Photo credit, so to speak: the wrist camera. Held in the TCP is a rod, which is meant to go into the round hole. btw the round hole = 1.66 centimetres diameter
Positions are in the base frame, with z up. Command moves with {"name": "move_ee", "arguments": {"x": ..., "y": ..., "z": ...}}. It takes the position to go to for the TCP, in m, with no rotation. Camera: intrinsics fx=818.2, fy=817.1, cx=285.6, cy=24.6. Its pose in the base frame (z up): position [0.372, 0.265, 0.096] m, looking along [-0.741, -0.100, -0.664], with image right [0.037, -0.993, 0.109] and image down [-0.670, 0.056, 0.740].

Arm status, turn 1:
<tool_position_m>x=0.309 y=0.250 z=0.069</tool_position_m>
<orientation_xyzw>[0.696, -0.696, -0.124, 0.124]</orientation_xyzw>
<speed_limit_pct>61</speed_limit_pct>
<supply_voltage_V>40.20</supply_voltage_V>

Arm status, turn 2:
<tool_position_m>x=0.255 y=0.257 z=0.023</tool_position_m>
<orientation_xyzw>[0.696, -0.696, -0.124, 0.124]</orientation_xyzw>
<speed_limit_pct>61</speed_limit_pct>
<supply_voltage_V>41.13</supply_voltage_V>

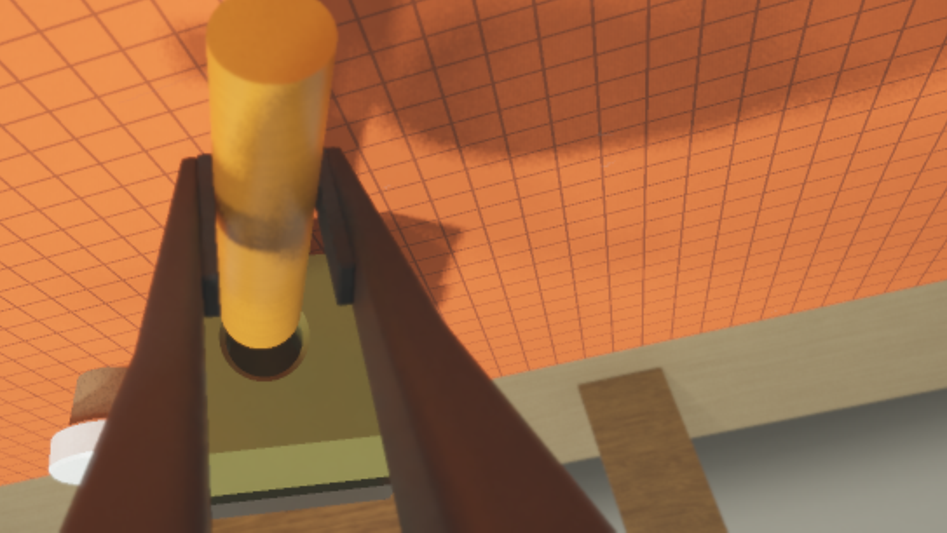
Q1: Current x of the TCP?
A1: 0.255

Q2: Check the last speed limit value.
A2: 61%

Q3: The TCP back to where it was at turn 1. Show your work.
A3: Now at x=0.255 y=0.257 z=0.023
Move by x=0.054 y=-0.007 z=0.046
x: 0.255 + 0.054 = 0.309
y: 0.257 - 0.007 = 0.250
z: 0.023 + 0.046 = 0.069
Answer: {"name": "move_ee", "arguments": {"x": 0.309, "y": 0.250, "z": 0.069}}
